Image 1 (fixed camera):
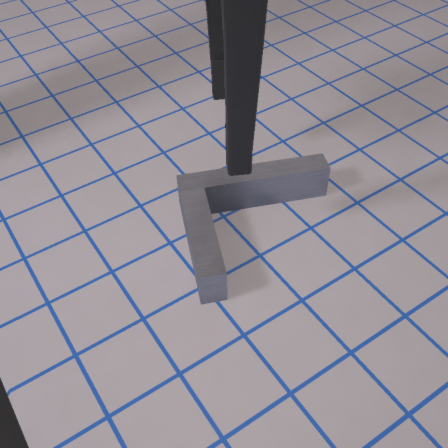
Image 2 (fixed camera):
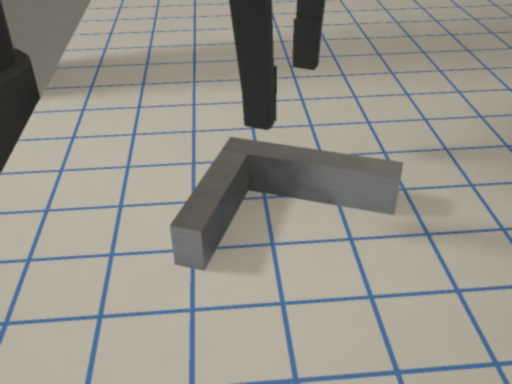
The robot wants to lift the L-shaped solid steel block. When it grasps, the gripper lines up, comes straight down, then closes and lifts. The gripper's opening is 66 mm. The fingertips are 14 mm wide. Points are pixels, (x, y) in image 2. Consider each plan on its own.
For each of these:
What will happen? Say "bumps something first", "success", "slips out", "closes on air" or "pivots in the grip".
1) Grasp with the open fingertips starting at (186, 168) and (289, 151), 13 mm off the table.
slips out
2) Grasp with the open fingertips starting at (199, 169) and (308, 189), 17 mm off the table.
success
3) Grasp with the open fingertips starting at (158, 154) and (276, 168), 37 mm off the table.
closes on air
